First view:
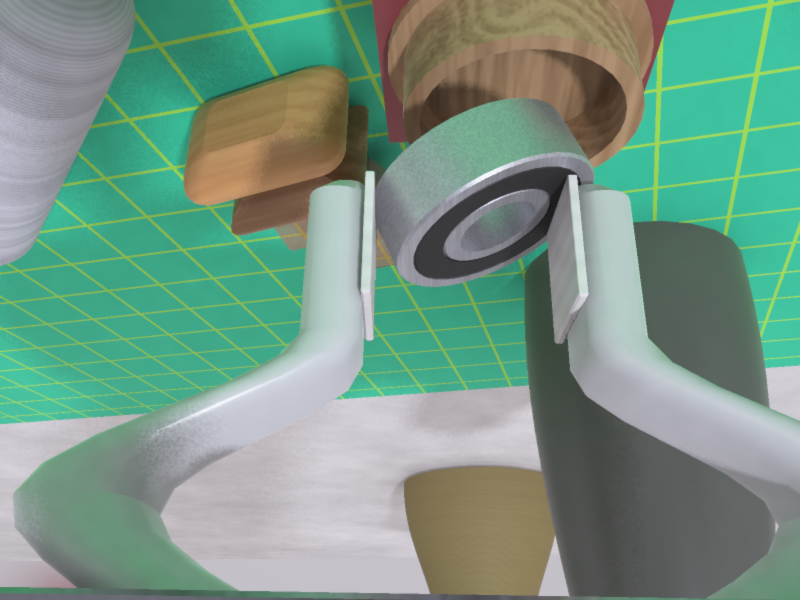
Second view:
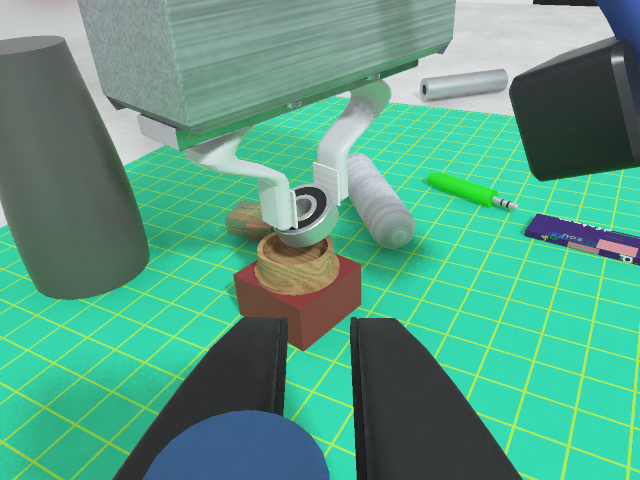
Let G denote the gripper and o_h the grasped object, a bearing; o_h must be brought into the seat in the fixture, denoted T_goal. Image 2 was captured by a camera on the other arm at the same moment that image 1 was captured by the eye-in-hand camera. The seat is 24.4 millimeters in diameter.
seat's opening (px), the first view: (521, 122)
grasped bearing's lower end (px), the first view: (467, 173)
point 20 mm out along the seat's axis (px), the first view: (530, 271)
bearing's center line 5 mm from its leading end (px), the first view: (487, 208)
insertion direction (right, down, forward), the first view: [0.02, -0.90, 0.43]
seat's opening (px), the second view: (295, 246)
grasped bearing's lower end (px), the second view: (307, 221)
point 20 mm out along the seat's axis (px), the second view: (290, 198)
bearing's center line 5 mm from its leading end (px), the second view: (302, 212)
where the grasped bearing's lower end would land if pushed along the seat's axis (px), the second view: (308, 239)
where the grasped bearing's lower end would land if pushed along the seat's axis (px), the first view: (466, 118)
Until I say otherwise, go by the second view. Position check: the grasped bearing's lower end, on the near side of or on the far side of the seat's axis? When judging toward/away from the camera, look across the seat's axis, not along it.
far side
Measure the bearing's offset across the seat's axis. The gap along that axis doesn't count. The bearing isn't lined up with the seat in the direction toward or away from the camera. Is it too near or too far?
Too far
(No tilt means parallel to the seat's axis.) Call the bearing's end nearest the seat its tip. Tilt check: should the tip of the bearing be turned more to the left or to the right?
left
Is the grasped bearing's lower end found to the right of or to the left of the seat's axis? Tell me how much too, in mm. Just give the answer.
5.3 mm right
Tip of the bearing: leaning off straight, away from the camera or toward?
Away
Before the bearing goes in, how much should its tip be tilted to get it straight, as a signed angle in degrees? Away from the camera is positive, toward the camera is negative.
-16.1°
